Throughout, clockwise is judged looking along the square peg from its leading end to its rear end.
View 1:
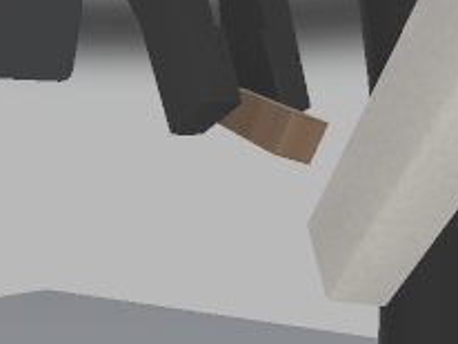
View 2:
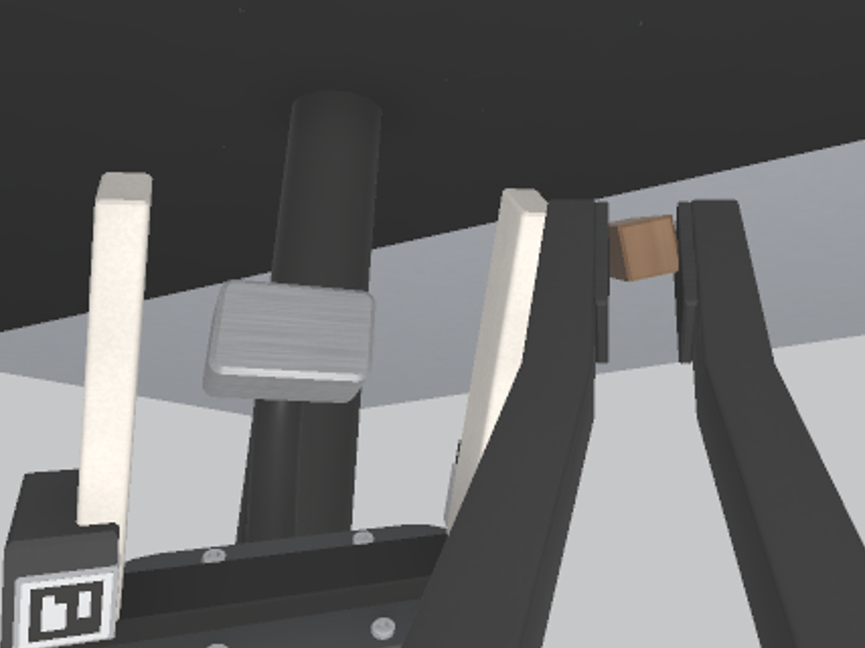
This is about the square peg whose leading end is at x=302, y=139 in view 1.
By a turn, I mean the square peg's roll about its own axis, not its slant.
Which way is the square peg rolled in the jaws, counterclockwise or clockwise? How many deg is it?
Clockwise, 11°

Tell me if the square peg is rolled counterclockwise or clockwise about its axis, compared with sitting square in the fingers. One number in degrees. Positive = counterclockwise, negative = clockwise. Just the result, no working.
-11
